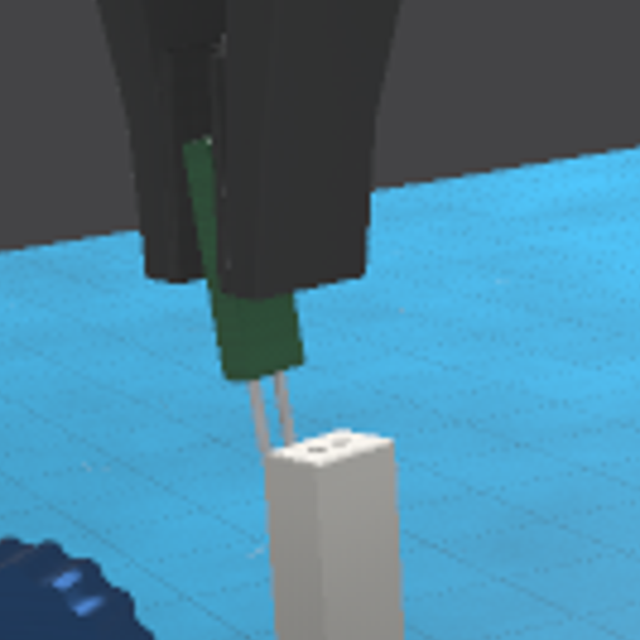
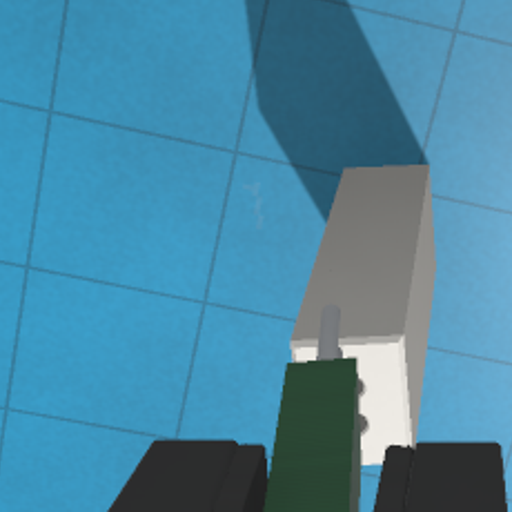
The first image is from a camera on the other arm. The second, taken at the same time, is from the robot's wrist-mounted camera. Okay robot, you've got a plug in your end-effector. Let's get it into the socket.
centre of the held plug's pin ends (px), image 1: [278, 449]
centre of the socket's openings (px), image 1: [328, 445]
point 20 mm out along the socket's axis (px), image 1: [317, 268]
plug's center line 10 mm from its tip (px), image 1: [262, 360]
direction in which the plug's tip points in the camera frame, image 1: [0.20, 0.94, 0.29]
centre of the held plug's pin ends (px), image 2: [332, 332]
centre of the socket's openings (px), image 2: [352, 406]
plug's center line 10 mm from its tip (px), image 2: [323, 423]
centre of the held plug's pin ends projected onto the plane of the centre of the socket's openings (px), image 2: [335, 319]
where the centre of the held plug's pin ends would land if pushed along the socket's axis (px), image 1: [279, 463]
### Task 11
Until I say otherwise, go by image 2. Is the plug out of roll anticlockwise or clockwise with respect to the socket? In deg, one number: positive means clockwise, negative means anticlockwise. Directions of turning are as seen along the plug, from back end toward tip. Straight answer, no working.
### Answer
2
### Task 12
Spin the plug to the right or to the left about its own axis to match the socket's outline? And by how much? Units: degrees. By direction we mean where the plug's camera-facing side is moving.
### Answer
left, 2°
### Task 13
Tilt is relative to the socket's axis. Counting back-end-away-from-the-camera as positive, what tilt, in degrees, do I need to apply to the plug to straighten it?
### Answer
4 degrees
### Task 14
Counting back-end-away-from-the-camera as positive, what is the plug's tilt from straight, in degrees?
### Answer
-4 degrees
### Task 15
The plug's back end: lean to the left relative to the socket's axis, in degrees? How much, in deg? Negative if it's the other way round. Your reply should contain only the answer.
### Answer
-5
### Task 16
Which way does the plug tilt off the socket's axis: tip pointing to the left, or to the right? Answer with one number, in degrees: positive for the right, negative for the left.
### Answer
-5
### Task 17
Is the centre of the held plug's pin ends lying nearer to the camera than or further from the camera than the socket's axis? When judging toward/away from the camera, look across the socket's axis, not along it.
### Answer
nearer
